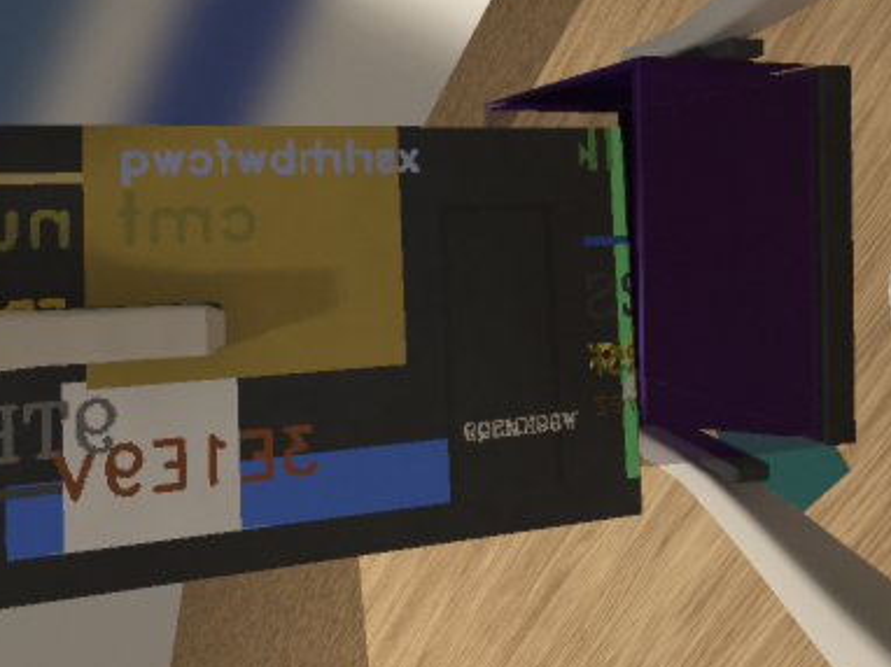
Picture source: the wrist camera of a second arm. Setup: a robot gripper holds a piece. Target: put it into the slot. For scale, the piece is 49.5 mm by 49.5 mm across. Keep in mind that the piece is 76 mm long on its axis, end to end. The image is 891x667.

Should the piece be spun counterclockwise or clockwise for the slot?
Clockwise
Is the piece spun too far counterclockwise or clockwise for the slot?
Counterclockwise
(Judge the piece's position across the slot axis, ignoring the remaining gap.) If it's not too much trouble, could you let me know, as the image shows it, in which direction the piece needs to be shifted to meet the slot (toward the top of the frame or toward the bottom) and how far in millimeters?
Toward the top of the frame, 8.9 mm
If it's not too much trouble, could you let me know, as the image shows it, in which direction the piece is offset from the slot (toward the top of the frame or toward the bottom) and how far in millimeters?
Toward the bottom of the frame, 8.9 mm
